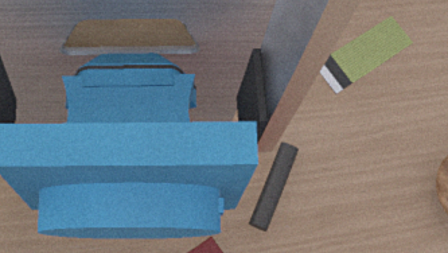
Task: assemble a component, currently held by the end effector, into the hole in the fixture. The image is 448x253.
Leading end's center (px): (129, 61)
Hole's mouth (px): (129, 37)
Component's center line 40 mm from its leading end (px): (128, 209)
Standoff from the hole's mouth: 3 mm
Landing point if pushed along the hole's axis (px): (129, 51)
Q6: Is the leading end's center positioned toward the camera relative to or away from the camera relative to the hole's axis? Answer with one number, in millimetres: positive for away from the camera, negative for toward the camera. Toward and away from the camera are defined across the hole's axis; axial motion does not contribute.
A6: 8
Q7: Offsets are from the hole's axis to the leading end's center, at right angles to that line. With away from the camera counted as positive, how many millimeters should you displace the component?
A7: -8 mm
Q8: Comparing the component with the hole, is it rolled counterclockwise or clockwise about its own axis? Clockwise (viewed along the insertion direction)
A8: Counterclockwise
